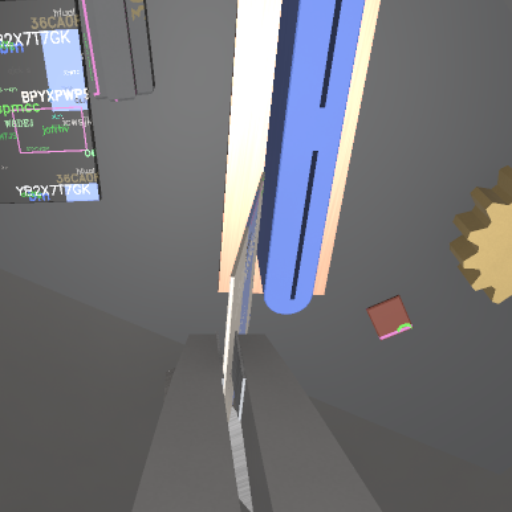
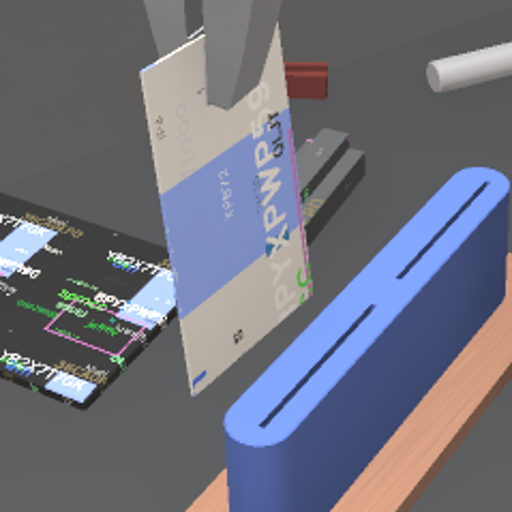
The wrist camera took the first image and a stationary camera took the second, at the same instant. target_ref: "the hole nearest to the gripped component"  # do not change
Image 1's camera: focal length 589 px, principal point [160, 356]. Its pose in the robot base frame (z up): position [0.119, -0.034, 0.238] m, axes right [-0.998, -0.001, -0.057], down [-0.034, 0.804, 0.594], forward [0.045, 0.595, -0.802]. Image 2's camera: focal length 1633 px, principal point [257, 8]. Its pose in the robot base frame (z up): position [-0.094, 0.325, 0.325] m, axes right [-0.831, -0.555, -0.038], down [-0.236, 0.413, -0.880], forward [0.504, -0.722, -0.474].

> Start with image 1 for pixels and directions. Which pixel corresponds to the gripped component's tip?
[255, 250]
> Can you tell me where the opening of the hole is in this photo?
[303, 231]
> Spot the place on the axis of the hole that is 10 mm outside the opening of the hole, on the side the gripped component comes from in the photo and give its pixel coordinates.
[307, 244]
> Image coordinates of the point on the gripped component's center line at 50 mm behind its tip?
[240, 316]
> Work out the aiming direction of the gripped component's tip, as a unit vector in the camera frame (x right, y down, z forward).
[0.22, -0.51, 0.83]
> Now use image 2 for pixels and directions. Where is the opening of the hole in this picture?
[320, 363]
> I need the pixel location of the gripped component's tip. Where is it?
[255, 343]
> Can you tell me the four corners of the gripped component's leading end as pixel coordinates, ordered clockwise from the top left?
[194, 393], [307, 296], [310, 297], [197, 394]
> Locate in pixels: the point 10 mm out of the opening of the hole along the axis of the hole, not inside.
[319, 332]
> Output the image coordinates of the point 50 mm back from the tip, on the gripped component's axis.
[229, 166]
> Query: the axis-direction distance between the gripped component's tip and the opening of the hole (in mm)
4 mm
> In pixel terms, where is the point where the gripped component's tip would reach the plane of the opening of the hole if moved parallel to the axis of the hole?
[255, 354]
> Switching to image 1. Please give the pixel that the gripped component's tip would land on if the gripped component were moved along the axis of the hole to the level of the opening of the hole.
[254, 246]
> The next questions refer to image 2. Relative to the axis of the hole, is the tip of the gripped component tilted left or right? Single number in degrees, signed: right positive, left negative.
4.9
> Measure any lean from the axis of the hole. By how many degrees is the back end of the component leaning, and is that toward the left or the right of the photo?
4.9°, toward the left.
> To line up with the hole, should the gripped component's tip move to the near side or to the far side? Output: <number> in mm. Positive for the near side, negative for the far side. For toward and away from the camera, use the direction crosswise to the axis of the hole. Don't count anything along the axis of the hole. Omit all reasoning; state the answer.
4
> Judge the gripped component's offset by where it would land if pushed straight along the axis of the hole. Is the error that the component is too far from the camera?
Yes
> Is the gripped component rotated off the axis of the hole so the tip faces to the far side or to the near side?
Near side
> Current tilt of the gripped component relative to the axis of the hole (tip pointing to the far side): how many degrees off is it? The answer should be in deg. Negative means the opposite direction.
-9.5
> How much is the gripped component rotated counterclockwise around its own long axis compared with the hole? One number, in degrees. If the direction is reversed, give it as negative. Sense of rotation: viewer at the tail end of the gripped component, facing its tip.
0.0
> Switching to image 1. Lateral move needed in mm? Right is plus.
17 mm
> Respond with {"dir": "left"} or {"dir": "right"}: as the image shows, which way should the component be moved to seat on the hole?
{"dir": "right"}
